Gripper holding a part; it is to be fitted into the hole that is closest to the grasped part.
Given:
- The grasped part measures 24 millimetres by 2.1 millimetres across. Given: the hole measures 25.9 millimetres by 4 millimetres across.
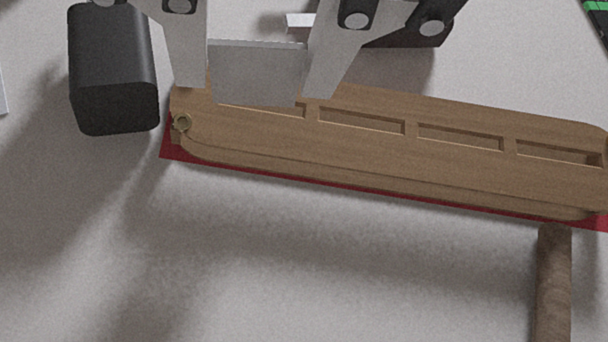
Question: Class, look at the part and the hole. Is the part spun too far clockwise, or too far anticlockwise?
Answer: anticlockwise

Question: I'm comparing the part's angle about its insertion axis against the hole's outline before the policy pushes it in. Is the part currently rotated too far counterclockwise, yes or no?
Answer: Yes.

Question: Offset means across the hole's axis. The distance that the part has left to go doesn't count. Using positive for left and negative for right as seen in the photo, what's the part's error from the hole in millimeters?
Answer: +3 mm

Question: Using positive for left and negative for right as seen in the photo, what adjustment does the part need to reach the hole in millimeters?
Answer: -3 mm

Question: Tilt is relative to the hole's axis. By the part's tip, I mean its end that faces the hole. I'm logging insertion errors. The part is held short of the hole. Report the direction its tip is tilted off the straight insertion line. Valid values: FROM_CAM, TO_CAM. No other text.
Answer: FROM_CAM

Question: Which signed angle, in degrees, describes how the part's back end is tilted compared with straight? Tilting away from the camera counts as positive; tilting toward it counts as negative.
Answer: -2.6°

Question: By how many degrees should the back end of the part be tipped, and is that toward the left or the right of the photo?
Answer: 4.0°, toward the right.

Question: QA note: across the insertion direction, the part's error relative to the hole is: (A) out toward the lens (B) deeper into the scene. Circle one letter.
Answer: A

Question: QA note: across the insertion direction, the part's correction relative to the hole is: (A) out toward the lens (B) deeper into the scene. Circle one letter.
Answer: B
